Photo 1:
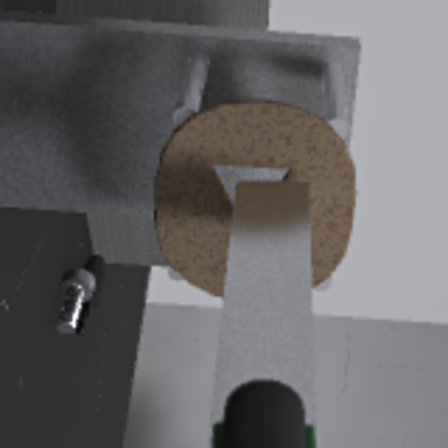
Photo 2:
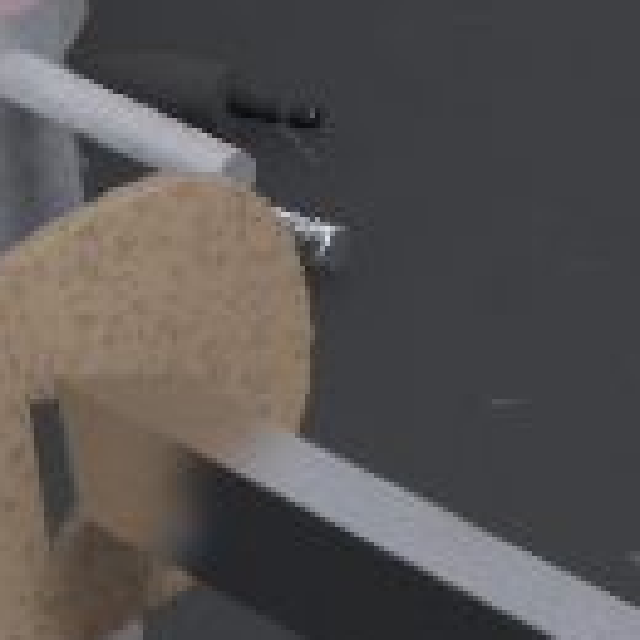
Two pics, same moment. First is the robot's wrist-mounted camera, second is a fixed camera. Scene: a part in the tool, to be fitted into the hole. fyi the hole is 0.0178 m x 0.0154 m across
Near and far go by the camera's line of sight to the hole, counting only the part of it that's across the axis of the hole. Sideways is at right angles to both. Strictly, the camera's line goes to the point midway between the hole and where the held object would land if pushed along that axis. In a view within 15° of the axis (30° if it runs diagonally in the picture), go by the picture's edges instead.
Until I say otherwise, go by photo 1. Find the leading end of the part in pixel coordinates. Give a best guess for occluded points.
(272, 198)
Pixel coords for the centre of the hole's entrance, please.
(248, 188)
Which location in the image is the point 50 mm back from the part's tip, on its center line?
(266, 346)
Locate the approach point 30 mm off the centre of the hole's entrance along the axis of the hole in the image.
(241, 264)
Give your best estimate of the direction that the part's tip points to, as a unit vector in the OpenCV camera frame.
[0.01, -0.40, 0.92]
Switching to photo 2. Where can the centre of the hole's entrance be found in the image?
(83, 458)
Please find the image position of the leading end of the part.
(99, 420)
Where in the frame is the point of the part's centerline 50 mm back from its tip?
(488, 624)
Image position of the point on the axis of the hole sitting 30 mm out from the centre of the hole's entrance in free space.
(302, 579)
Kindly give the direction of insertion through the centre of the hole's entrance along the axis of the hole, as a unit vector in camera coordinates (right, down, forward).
[-0.70, -0.17, 0.69]
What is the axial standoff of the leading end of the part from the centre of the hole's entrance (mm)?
3.0 mm
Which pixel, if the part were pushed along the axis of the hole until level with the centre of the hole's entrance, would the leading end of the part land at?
(78, 408)
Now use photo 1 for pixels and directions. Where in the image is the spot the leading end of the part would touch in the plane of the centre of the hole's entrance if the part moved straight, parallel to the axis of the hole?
(272, 191)
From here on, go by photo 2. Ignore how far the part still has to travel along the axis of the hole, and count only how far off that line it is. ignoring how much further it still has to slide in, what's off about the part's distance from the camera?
it's too close
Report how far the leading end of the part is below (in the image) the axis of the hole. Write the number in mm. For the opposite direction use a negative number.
-3.6
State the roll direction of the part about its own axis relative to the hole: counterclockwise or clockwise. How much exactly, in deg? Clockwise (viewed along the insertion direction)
Counterclockwise, 3.3°
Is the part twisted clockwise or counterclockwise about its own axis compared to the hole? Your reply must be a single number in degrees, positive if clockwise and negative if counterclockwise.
-3.3
